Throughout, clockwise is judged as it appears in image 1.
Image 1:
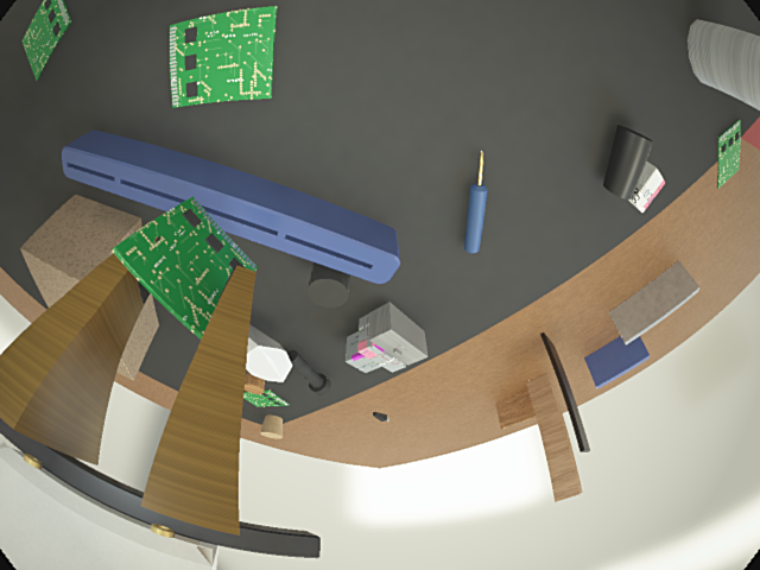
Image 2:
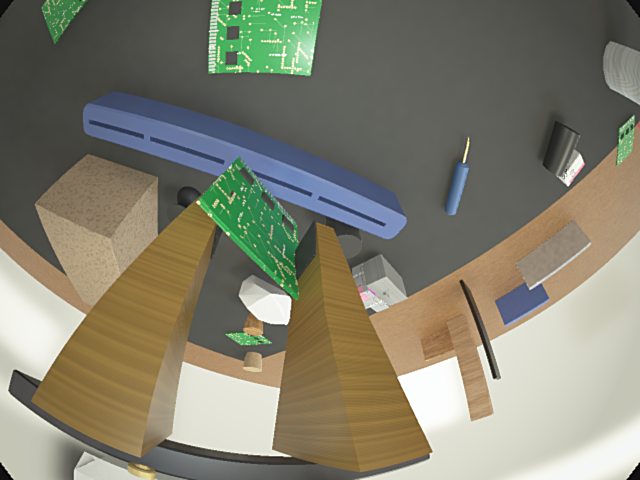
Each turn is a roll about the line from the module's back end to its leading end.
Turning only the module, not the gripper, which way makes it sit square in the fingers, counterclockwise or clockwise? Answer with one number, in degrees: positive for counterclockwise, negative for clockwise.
30
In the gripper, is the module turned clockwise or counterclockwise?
Clockwise
